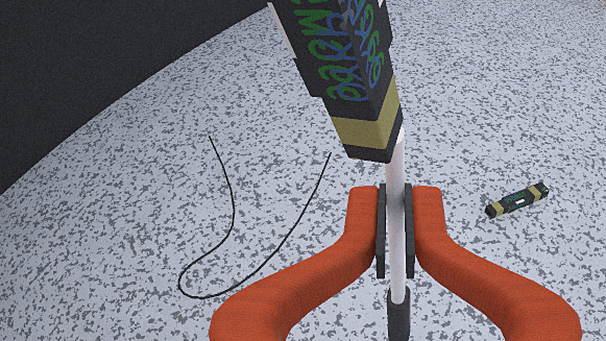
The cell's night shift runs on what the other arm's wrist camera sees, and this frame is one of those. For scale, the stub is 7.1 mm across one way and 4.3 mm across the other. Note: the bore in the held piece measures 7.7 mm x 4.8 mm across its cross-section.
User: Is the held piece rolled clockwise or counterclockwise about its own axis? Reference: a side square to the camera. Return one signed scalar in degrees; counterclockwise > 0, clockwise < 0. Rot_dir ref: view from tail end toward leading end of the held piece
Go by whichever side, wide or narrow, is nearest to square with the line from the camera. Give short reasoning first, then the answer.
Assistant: Across its leading end, its midline runs from (355, 134) to (397, 140)
Square to the camera, that would run from (355, 144) to (397, 130)
So it's rolled about 31° clockwise
So: -31

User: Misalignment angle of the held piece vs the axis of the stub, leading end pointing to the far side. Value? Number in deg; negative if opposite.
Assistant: 20

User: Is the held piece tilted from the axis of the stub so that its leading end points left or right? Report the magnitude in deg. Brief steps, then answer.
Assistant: Leading end at (376, 137)
30 mm back along its center line: (342, 33)
If it were straight, that would be at (368, 1)
The difference has a component of 24.6 px left
At about 5.96 px/mm, that's 24.6 / 5.96 = 4.1 mm
Its tail end leans asin(4.1 / 30) = 8° that way, so its leading end points right
So: Right, 8°

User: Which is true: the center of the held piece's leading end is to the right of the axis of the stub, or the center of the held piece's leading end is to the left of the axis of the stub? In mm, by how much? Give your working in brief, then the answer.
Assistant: Leading end at (376, 137), stub at (394, 134)
Gap along the axis ≈ 2.5 mm
Pushed straight on, it lands at (376, 146)
Its miss has a component of 18.0 px left
Scale that way ≈ 4.53 px/mm
Offset = 18.0 / 4.53 = 4.0 mm
So: Left, 4.0 mm

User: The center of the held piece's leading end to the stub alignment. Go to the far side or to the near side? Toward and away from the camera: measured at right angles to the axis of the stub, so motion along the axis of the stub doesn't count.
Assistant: Far side

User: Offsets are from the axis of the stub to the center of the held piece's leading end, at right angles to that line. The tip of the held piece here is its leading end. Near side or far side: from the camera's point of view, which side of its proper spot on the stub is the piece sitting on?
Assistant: Near side

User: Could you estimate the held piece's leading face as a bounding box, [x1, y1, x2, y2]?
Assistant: [347, 112, 404, 164]

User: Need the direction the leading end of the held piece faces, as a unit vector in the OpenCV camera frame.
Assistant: [0.14, 0.47, 0.87]

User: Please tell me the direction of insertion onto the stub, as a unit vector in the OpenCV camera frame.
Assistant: [0.02, 0.75, 0.66]

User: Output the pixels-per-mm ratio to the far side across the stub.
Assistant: 2.6
